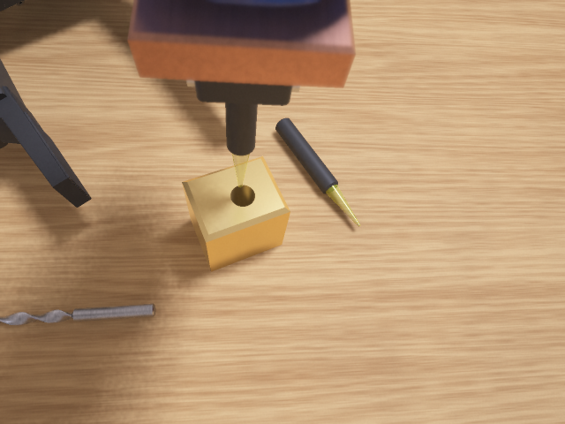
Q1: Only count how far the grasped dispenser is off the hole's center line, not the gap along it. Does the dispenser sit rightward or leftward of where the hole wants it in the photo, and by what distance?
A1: Leftward, 1.1 mm
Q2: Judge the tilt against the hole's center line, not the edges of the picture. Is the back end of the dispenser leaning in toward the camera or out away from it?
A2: away
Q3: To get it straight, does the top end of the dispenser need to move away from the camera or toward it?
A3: Toward
